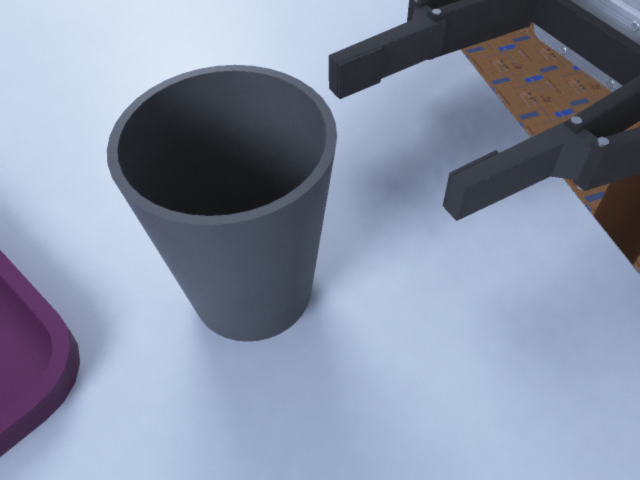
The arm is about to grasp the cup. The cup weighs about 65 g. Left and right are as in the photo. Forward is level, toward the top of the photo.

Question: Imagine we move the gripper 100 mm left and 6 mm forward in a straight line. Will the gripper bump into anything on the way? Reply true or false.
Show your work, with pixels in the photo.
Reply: Path of the gripper's tip: (388, 132) to (168, 126)
Height above the table: 42 mm to 42 mm
After 60 mm, a finger hits the cup at (313, 183).
Answer: true
